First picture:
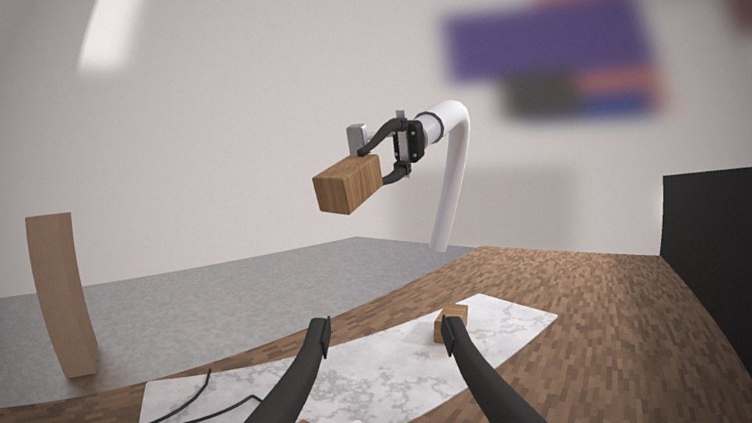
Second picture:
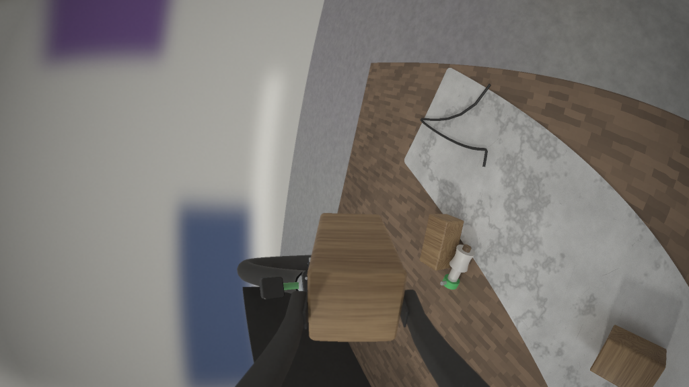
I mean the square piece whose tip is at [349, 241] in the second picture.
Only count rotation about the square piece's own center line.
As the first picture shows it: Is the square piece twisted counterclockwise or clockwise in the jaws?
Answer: counterclockwise
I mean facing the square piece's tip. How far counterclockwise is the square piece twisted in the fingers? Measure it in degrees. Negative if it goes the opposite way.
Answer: 2
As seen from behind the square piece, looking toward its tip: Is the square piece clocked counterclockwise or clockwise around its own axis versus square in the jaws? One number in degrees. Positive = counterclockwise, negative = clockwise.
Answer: -2
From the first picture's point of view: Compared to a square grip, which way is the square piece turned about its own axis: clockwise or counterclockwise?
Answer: counterclockwise
